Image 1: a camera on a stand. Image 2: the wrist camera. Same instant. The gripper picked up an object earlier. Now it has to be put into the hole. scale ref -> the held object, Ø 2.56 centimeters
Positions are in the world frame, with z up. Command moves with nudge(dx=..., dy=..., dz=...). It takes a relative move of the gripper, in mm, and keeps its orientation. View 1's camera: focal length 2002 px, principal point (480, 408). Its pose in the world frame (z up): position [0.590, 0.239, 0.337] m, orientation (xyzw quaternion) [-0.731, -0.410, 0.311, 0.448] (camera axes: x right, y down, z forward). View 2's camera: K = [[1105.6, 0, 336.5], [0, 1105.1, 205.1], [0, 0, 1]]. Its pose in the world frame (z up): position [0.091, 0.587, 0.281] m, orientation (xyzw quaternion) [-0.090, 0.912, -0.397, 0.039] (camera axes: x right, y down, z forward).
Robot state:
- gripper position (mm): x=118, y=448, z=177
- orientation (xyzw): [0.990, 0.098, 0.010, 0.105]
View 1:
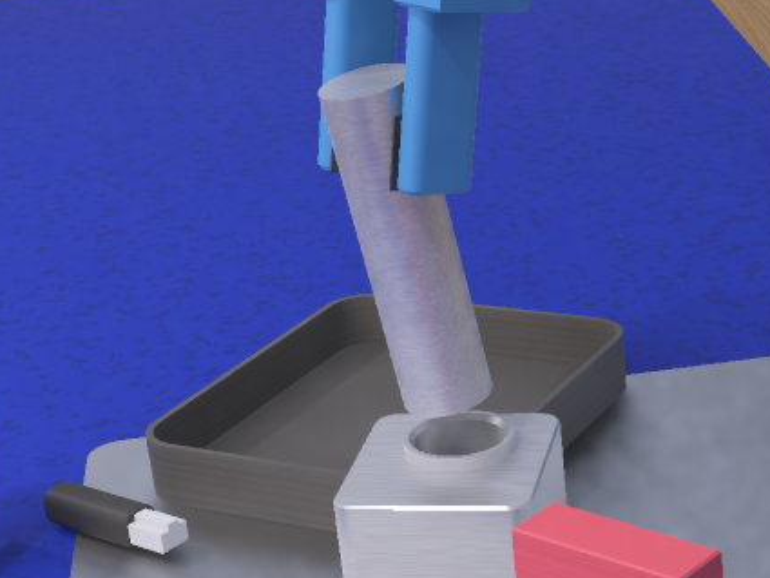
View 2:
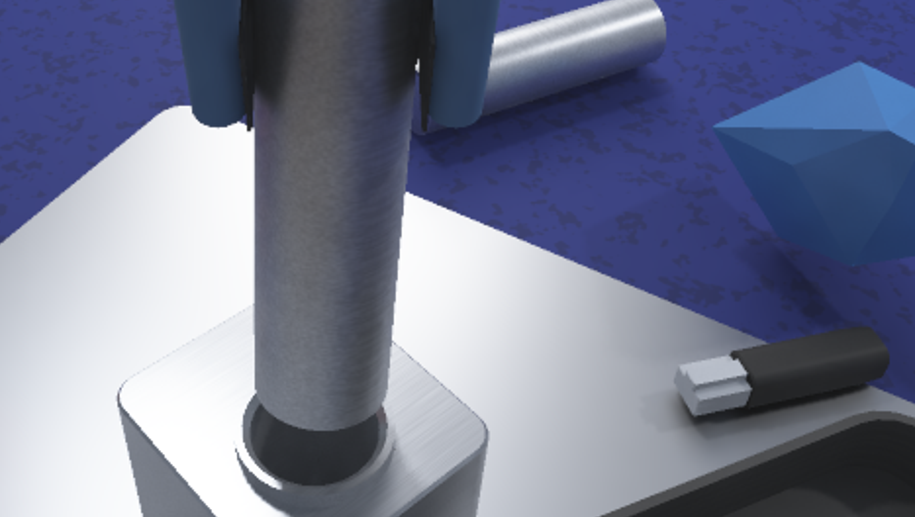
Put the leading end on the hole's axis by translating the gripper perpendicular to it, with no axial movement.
nudge(dx=1, dy=1, dz=0)

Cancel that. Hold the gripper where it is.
nudge(dx=0, dy=0, dz=0)
